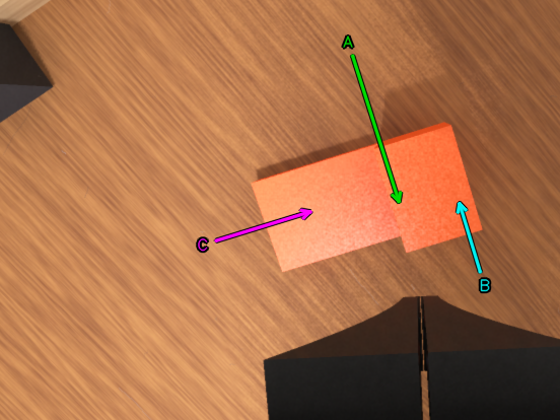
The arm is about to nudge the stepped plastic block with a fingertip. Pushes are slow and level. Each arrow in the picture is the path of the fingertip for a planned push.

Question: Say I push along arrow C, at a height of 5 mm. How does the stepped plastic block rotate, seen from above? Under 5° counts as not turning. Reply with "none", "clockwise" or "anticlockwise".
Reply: none
